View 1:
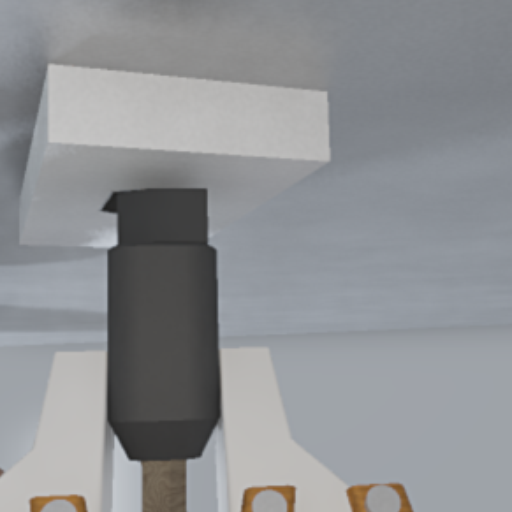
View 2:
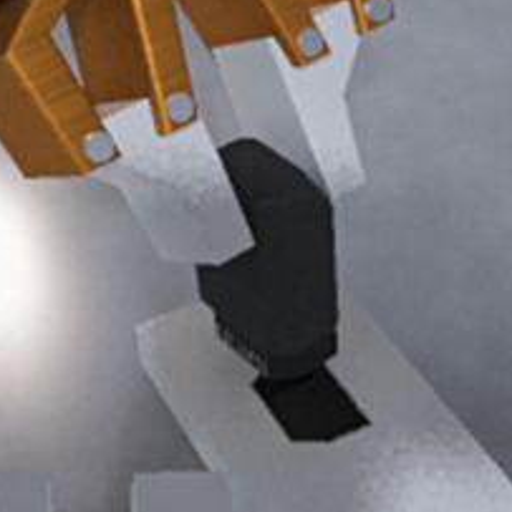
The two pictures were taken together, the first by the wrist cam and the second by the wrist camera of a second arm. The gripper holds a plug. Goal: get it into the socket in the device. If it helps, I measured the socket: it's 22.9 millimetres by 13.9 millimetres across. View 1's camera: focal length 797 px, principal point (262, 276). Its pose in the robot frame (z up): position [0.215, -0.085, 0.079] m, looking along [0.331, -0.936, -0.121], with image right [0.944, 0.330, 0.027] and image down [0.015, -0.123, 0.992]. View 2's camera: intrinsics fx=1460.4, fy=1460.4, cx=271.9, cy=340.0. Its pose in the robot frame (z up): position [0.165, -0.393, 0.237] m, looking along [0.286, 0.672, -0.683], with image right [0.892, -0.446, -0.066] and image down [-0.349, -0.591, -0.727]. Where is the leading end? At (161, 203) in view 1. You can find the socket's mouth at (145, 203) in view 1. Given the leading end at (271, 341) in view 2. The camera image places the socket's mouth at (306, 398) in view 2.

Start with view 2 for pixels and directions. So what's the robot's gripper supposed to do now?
Roll the plug 12 deg clockwise, as seen from its tail end. Shift the plug 5.6 mm right and 12.6 mm towards the camera. Then slide it straight in.
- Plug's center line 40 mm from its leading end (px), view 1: (164, 454)
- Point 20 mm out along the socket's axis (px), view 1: (146, 314)
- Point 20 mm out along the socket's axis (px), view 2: (300, 316)
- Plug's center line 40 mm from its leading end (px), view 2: (255, 167)
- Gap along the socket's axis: 3.0 mm
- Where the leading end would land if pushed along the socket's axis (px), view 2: (272, 353)
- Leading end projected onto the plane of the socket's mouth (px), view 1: (161, 185)
